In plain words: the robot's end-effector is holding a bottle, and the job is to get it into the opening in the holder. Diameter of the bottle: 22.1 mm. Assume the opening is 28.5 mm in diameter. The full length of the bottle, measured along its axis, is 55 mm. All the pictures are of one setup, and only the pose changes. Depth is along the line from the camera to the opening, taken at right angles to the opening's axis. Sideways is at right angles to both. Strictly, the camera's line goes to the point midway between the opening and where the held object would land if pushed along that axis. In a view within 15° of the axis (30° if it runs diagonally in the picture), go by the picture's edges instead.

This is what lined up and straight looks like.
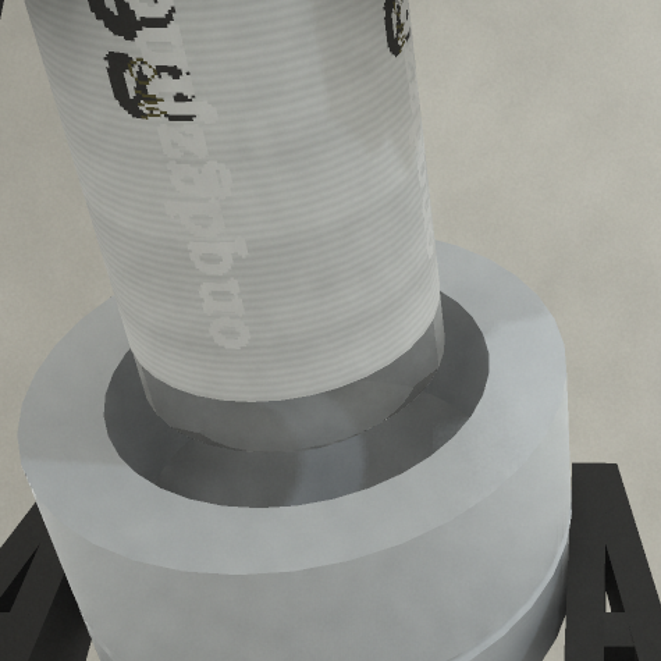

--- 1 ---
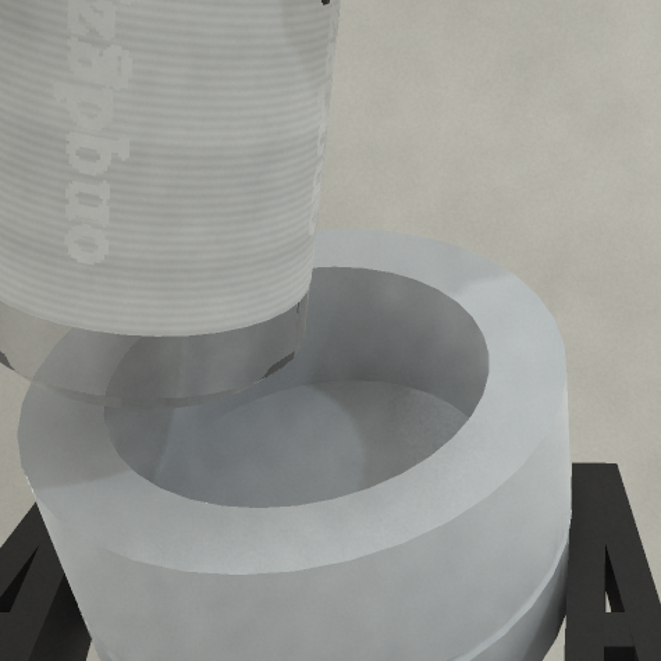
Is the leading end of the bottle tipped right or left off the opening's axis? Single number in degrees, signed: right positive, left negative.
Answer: -15
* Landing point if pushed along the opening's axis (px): (159, 399)

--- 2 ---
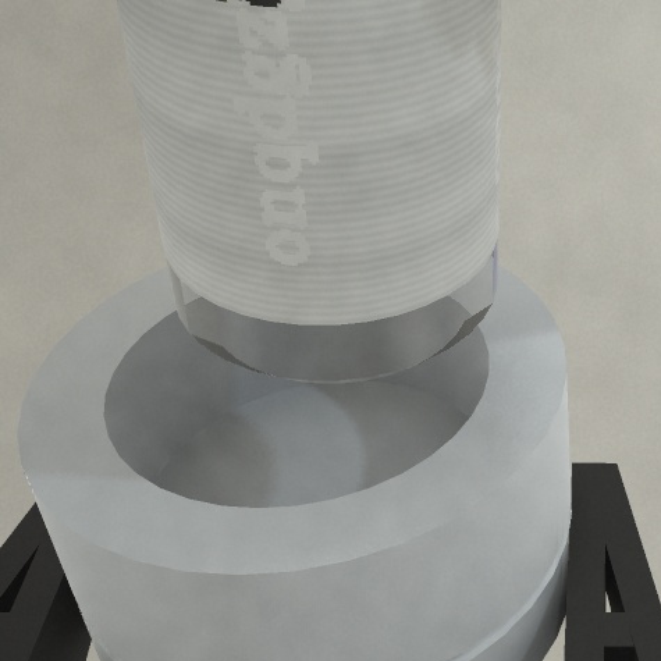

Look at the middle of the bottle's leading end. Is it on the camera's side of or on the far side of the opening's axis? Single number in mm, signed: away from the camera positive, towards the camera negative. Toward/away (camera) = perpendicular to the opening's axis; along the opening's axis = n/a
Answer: -3

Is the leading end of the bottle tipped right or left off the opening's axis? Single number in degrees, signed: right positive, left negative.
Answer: -4
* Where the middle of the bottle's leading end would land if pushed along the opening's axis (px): (355, 386)

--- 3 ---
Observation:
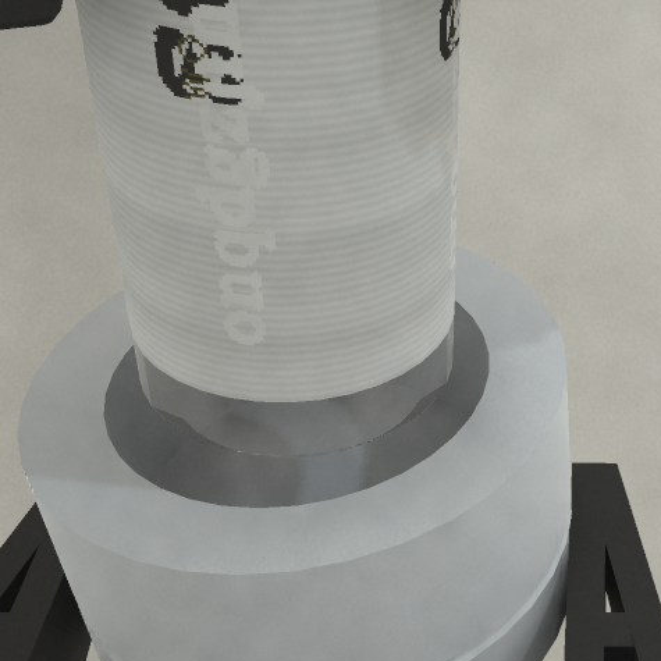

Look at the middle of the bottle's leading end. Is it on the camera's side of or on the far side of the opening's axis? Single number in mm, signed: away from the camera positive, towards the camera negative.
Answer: -3

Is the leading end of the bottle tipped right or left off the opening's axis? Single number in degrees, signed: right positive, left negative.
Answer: -6
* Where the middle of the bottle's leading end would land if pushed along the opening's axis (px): (305, 393)

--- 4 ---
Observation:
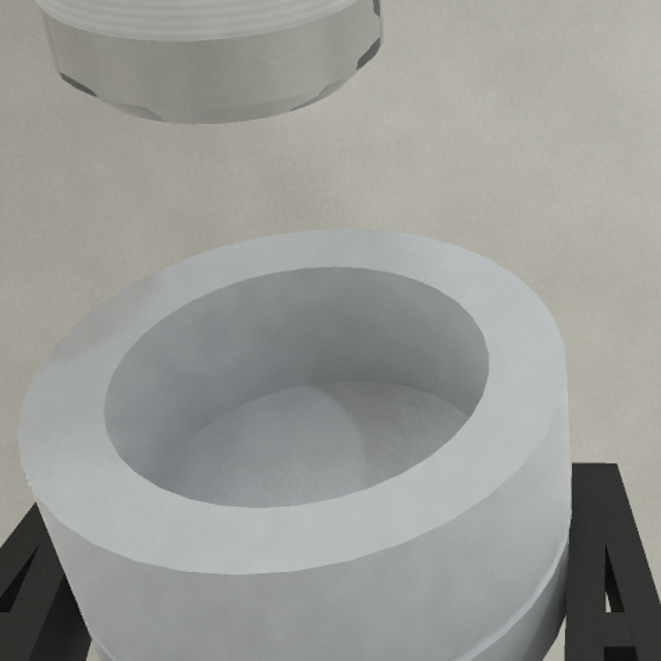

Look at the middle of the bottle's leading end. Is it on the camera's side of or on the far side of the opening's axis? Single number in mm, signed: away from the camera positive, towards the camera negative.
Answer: +8

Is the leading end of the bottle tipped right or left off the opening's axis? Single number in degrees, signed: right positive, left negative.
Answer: -2
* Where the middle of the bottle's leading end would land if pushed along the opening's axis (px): (279, 315)

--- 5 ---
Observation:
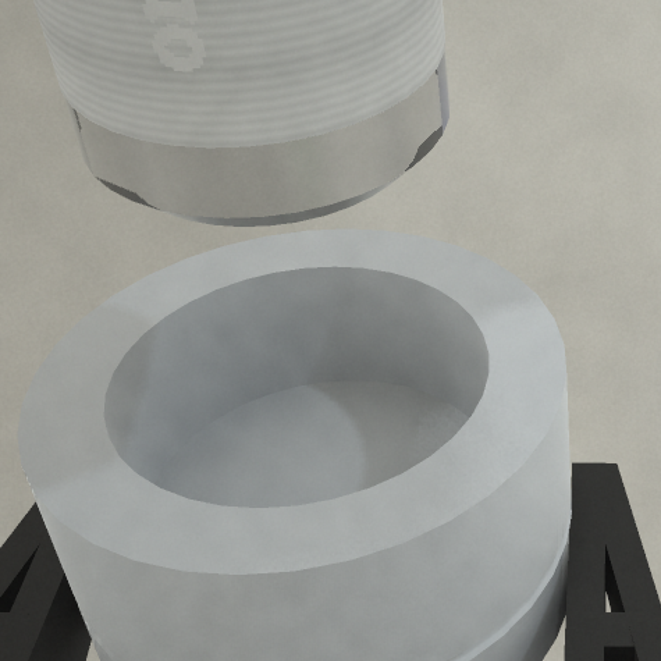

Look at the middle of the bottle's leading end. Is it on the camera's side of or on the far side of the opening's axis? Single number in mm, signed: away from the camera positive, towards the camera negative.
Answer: -5

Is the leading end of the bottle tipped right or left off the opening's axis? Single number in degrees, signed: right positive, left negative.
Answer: 0
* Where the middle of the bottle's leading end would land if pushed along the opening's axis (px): (326, 410)

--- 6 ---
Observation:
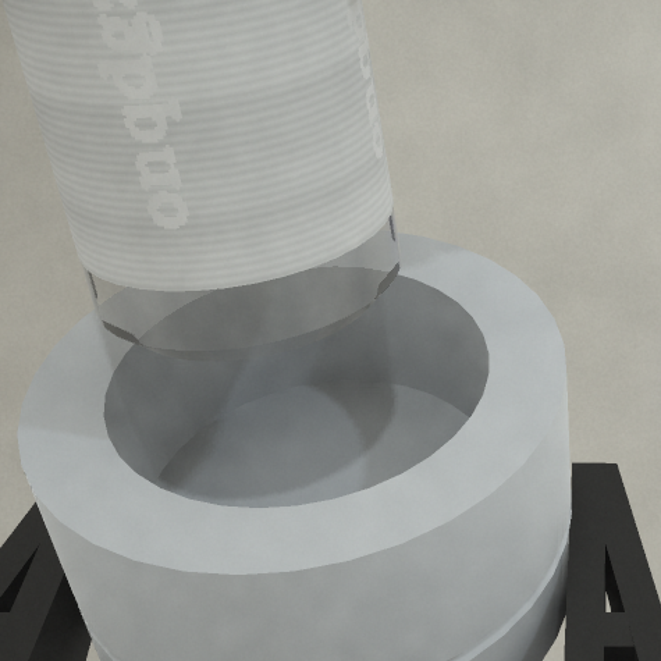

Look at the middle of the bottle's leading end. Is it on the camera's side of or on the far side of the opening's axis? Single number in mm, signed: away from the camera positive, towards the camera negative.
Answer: +3

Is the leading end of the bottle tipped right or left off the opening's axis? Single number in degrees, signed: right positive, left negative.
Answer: 0
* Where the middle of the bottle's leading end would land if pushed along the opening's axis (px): (269, 354)

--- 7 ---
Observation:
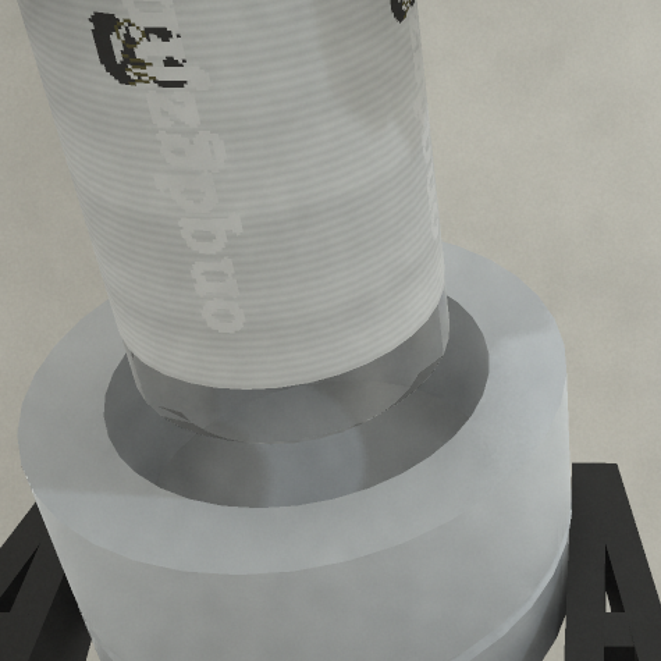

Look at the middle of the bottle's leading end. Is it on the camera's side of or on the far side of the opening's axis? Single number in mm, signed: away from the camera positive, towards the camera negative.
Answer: -3

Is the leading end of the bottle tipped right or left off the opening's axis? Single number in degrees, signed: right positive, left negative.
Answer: 0
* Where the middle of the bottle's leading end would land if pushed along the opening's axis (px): (306, 397)
